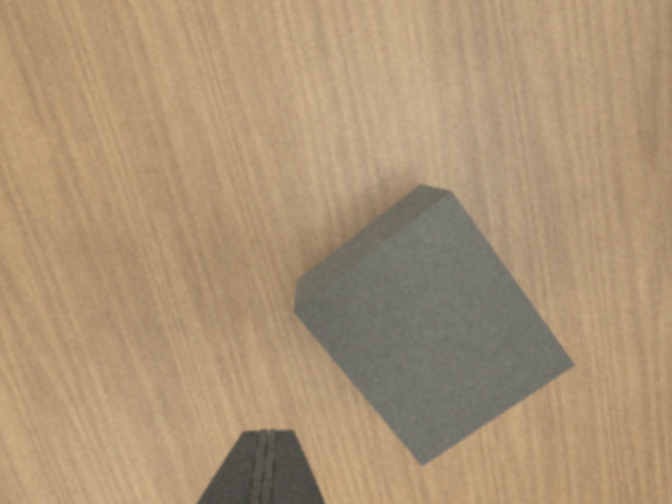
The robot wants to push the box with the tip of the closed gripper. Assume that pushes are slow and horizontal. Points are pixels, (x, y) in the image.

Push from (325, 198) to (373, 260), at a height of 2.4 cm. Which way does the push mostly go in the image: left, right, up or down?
down

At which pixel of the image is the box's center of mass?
(421, 318)

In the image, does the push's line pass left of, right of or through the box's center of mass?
Through it

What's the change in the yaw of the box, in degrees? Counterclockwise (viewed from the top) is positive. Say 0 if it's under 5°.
0
